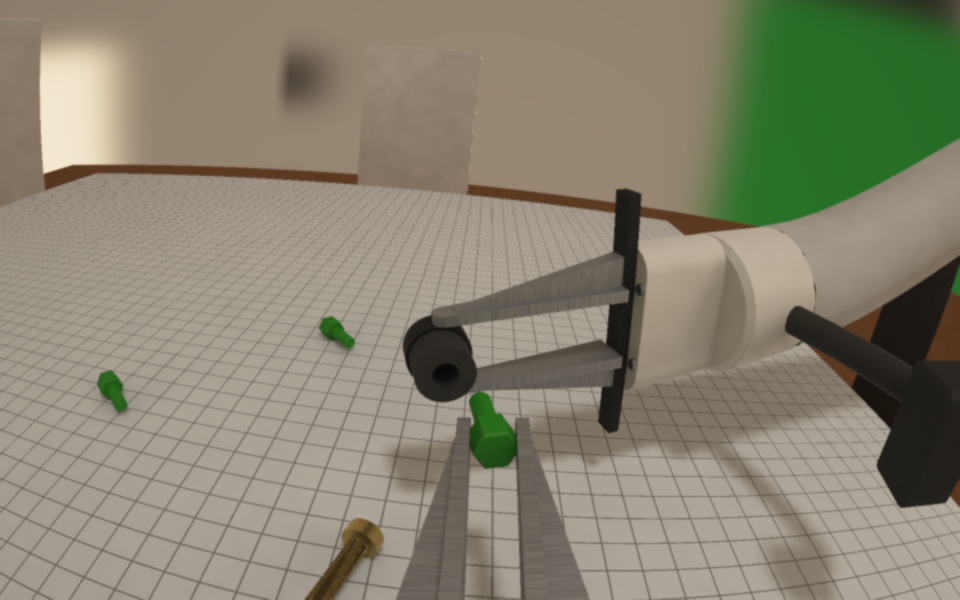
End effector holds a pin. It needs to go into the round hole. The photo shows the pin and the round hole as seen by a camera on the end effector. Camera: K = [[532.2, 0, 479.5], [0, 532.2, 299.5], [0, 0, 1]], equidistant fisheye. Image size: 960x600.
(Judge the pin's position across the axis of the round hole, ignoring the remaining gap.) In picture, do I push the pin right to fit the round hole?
No

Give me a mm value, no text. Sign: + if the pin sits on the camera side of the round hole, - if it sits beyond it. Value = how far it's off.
-9.6

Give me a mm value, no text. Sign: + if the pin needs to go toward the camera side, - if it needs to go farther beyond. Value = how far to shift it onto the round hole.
9.6

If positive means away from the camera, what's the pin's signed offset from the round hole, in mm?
+9.6 mm

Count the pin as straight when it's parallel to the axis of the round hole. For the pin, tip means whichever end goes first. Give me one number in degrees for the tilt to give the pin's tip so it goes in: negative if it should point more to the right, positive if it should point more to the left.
+3°

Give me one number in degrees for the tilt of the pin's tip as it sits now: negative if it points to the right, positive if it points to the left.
-3°

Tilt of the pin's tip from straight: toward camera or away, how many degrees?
Away, 5°

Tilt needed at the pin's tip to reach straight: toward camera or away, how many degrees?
Toward, 5°
